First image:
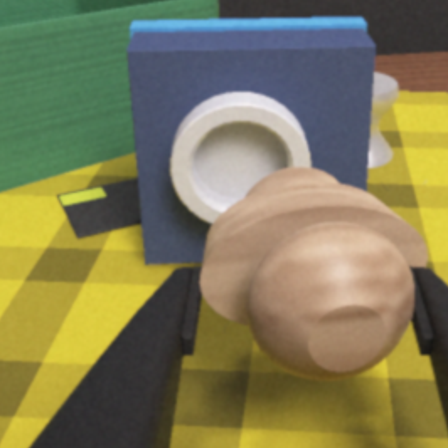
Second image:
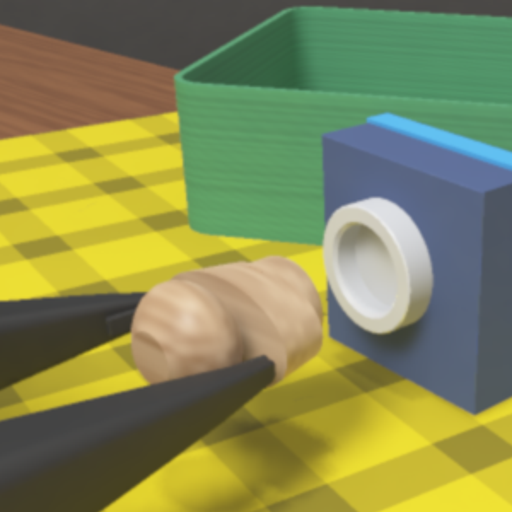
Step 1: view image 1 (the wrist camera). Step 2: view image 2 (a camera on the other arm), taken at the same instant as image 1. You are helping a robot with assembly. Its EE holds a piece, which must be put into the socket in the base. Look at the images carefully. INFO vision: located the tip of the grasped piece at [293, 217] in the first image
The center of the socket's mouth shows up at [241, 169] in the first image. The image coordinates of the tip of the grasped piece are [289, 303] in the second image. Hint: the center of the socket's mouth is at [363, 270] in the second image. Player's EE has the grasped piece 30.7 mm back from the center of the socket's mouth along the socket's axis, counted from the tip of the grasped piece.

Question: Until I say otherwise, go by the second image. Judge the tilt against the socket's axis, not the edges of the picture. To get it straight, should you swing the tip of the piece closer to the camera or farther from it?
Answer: closer

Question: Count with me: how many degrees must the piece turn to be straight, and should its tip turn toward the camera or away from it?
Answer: 6 degrees, toward the camera.

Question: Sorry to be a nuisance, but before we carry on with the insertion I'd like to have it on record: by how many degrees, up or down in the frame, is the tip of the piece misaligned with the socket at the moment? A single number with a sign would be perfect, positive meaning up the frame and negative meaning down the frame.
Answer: +2°

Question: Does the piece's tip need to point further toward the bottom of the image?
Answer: Yes

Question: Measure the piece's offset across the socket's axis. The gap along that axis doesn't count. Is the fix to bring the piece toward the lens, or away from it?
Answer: Away from the lens, 10.2 mm.

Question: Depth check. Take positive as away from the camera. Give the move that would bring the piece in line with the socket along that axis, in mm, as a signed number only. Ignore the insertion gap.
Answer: +10.2

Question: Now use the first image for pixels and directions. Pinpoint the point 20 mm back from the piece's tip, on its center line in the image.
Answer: [317, 270]

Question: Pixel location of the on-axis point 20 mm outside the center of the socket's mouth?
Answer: [244, 209]

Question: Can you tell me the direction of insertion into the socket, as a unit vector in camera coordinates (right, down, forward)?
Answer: [-0.07, -0.40, 0.91]

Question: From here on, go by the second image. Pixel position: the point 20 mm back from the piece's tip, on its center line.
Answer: [221, 330]

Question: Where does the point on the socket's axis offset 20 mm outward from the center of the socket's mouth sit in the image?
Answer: [301, 292]

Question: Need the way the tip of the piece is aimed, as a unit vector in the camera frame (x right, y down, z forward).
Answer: [0.64, -0.34, 0.69]

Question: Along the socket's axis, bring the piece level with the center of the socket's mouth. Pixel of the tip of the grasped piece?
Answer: [388, 268]

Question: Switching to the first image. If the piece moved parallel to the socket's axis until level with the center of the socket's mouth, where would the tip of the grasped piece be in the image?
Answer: [280, 153]
